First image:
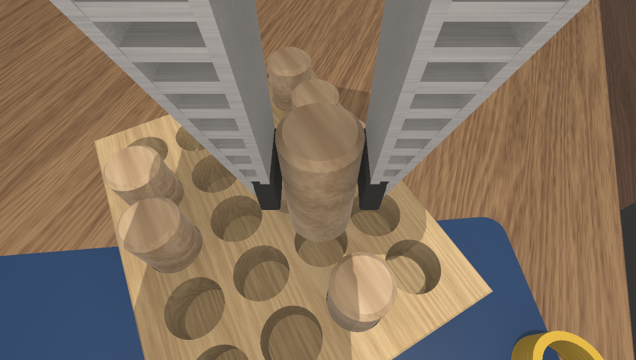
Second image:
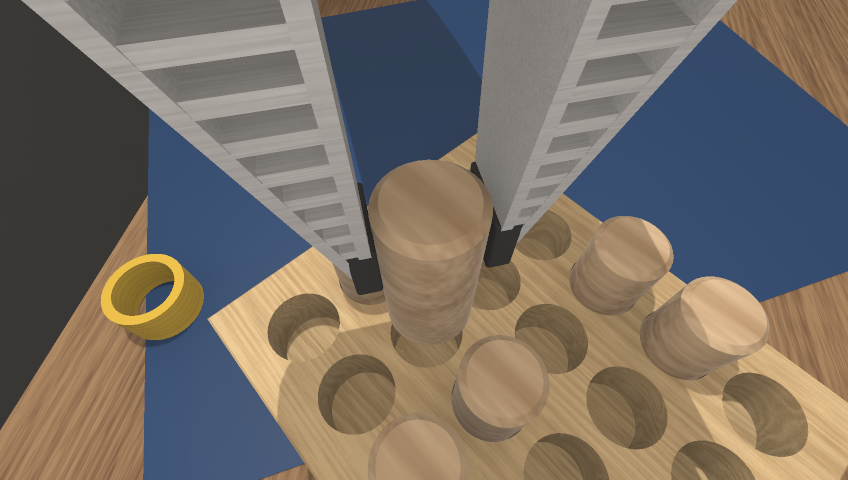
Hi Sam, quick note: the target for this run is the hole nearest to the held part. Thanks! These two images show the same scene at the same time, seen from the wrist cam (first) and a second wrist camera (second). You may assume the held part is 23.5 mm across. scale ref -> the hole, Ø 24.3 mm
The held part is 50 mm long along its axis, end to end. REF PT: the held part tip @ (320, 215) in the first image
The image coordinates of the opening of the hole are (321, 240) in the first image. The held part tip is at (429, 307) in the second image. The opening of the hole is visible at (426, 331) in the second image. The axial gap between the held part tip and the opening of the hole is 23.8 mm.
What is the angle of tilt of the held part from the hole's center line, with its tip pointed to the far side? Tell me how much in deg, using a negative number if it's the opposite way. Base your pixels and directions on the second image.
0
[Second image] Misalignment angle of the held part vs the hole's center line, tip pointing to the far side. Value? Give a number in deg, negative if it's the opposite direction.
0
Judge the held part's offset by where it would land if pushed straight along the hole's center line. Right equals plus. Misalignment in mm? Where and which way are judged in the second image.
0.8 mm
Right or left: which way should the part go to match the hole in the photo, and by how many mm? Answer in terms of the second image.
Left, 0.8 mm
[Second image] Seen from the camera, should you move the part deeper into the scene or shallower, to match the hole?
Deeper
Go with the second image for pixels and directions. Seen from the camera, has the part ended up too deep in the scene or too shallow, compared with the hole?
Too shallow
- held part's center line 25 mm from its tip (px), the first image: (320, 182)
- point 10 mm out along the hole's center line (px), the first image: (321, 232)
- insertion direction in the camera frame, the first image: [0.00, 0.52, 0.86]
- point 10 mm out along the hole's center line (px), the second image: (426, 320)
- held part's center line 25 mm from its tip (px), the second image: (429, 265)
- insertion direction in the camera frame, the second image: [0.00, 0.52, 0.86]
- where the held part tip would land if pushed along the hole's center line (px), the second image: (428, 335)
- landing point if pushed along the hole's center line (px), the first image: (320, 237)
